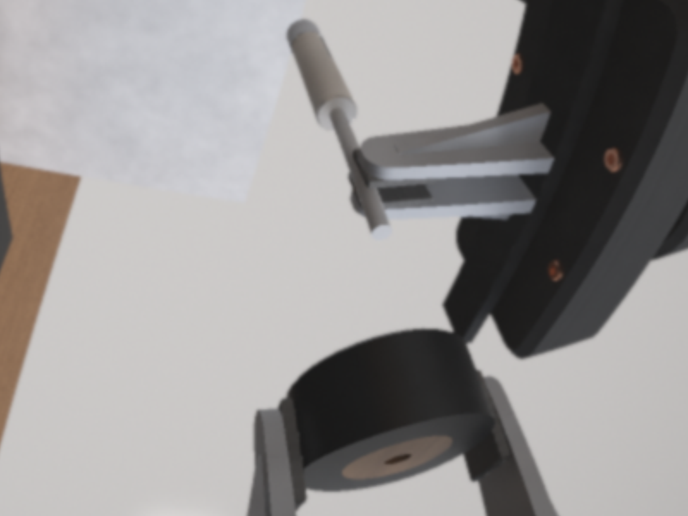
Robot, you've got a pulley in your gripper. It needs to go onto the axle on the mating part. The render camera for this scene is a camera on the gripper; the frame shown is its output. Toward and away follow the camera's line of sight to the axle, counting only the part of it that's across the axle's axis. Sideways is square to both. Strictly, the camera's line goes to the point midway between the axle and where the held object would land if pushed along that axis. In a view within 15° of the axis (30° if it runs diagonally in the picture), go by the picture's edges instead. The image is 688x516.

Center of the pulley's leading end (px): [377, 378]
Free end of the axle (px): [381, 232]
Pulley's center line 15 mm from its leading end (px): [397, 457]
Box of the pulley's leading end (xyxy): [285, 325, 466, 417]
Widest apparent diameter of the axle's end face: 21 px
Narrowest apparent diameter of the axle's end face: 14 px
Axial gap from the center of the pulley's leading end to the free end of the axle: 0.028 m
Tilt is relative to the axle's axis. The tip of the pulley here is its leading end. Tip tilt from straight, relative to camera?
2.4° toward the camera.
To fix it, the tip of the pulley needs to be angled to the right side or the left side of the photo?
It needs to be angled to the right side.
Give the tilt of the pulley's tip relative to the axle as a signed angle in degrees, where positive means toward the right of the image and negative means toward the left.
-2.3°
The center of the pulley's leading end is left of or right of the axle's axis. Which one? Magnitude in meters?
Left, 0.008 m
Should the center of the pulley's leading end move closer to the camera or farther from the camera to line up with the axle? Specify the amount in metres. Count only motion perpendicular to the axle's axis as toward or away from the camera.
Closer, 0.005 m
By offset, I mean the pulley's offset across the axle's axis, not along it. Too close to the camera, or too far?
Too far.
